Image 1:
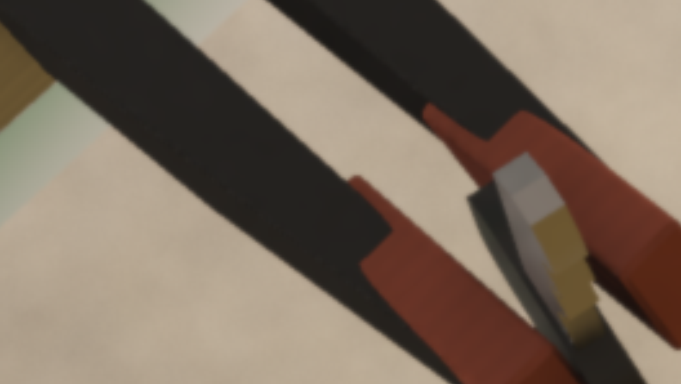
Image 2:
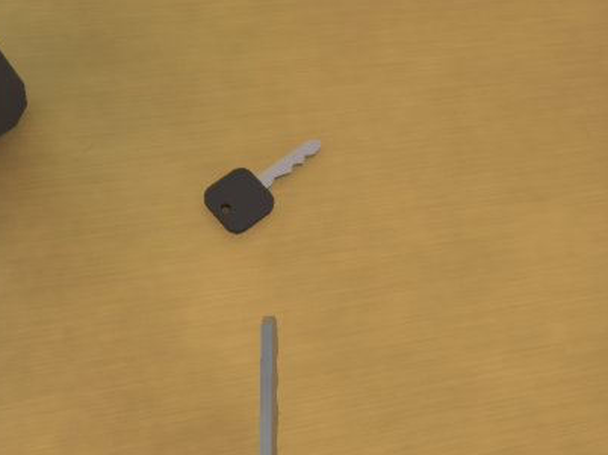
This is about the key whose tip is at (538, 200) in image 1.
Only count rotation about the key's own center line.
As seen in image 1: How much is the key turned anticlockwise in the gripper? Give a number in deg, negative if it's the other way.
-12

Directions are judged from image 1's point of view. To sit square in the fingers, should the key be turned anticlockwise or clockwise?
anticlockwise
